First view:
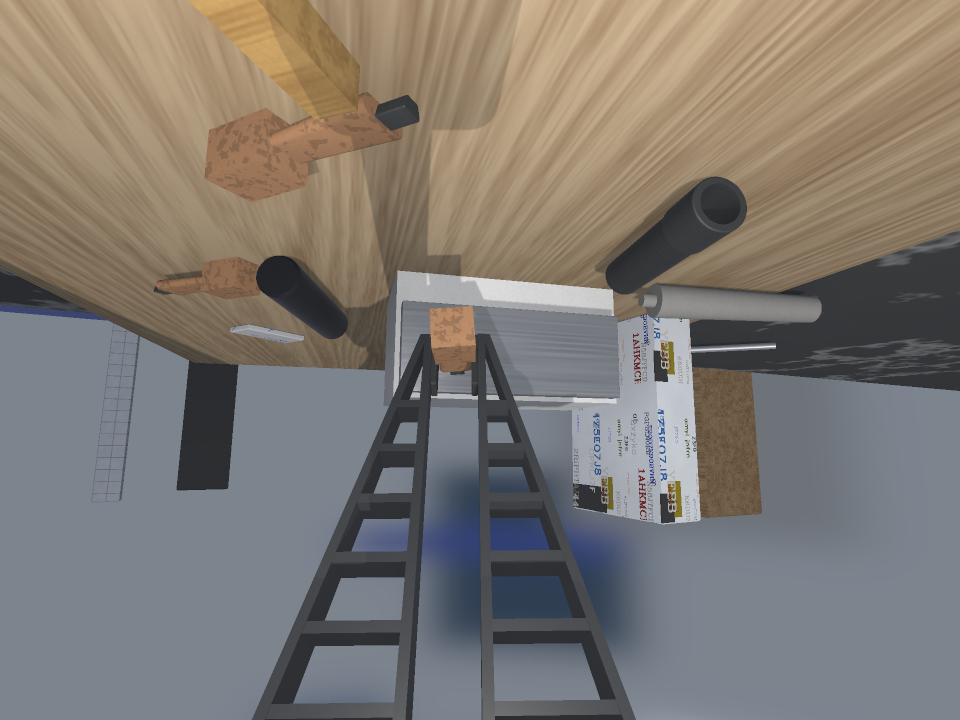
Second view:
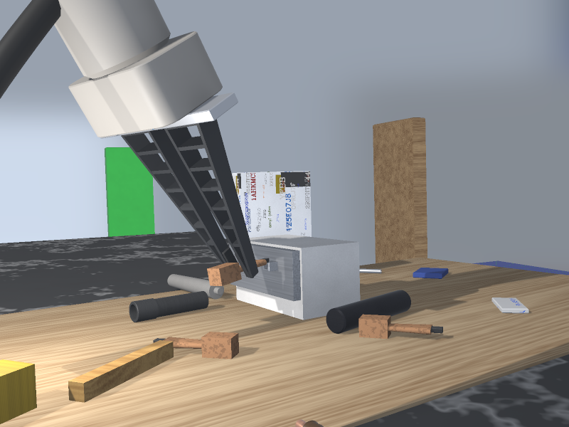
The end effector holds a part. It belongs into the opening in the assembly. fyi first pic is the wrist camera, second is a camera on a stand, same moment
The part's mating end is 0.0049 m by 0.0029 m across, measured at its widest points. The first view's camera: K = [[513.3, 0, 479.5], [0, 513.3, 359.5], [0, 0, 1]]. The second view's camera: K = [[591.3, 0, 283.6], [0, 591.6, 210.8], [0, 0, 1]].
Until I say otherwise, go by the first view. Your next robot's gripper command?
Tilt the part's back end 14 degrees right and 6 degrees toward the bottom of the picture, pivoting on its tip. Twist it 4 degrees clockwise, as seen from its back end. Move the part 2.9 mm right and 4.6 mm toward the top of the picture. Then push it straight in.
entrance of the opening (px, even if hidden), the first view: [465, 358]
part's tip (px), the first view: [457, 370]
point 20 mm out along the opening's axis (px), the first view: [479, 348]
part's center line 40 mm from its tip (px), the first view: [453, 334]
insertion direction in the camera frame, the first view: [-0.25, 0.15, 0.96]
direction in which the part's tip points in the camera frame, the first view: [-0.01, 0.27, 0.96]
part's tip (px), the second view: [266, 260]
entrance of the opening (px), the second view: [265, 266]
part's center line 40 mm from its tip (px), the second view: [221, 274]
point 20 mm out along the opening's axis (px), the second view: [239, 269]
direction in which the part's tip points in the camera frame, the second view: [0.67, -0.17, 0.72]
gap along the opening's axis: 0.7 mm
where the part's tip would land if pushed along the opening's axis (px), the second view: [267, 260]
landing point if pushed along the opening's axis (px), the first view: [457, 370]

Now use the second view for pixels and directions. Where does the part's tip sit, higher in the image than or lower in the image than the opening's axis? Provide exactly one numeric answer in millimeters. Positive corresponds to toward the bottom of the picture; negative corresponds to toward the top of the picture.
-4.1

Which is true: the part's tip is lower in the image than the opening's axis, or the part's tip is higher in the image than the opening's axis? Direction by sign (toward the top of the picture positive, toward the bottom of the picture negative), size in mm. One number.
4.1
